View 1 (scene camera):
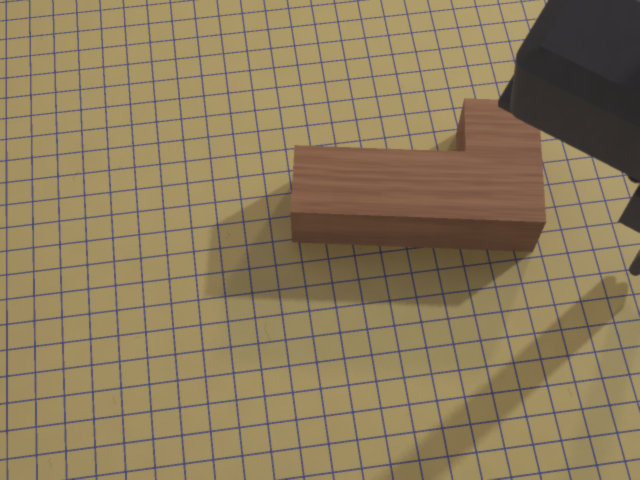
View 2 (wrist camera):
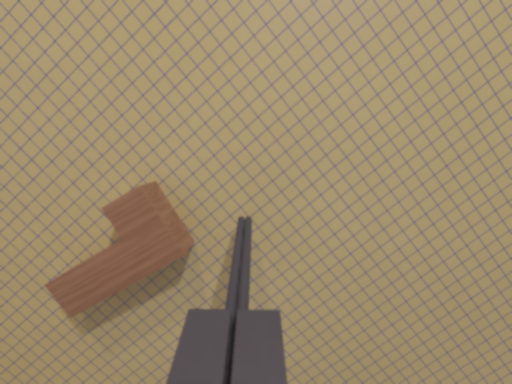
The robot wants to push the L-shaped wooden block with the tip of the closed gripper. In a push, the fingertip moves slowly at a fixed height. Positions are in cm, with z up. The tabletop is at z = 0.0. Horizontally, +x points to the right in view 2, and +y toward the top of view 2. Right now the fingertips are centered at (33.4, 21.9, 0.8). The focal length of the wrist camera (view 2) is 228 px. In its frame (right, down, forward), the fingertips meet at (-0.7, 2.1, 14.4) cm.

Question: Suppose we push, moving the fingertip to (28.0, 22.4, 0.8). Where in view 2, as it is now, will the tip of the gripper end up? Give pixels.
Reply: (159, 216)

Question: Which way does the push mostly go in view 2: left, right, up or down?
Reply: left

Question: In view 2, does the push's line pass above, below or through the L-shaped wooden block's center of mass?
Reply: Above it

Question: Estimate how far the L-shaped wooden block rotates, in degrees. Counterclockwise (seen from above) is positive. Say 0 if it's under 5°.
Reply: 9
